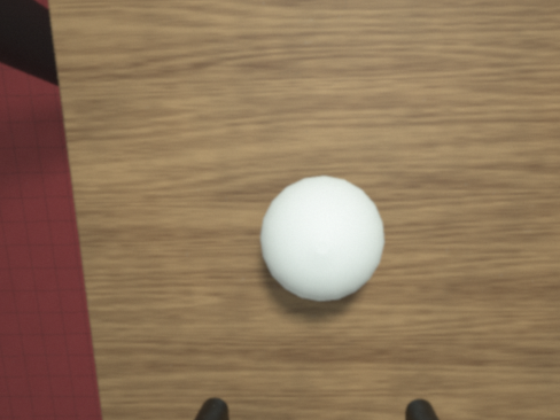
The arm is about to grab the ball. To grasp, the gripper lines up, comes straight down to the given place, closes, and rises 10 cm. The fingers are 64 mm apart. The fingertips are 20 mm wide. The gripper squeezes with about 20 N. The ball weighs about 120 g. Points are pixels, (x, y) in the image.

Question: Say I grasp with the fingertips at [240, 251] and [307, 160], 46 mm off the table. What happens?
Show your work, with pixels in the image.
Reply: Way in: clear.
The fingers overlap it by 18 mm from their tips.
They meet a corner or a slope.
That's too steep for friction to hold.
Answer: It slips out as the fingers close.
